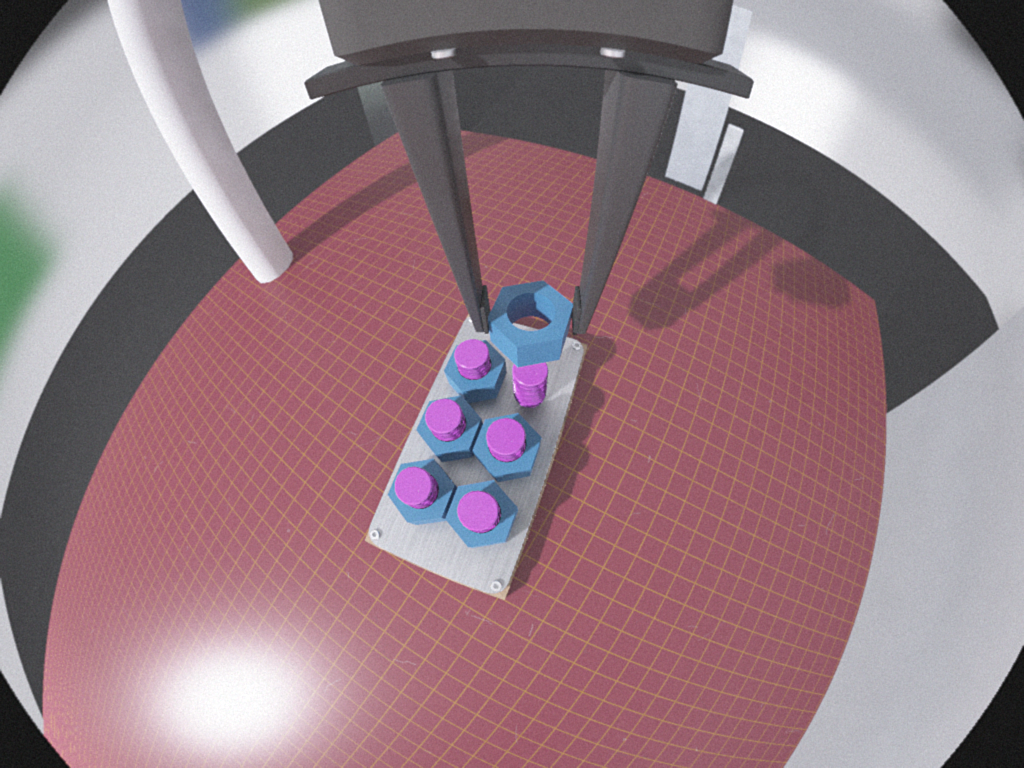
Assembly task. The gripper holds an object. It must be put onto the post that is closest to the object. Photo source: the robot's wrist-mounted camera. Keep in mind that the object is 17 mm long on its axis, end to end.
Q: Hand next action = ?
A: It's lined up and straight, so guide it straight on.

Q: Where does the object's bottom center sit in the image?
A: (530, 334)

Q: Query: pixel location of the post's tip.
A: (530, 369)

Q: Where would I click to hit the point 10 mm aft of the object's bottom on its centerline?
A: (530, 321)

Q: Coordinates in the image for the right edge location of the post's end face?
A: (547, 369)

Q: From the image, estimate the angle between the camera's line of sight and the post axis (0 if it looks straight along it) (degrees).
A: 29.0

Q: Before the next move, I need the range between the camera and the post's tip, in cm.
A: 19.3 cm

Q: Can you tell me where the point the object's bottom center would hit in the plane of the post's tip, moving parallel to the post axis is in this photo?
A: (530, 369)
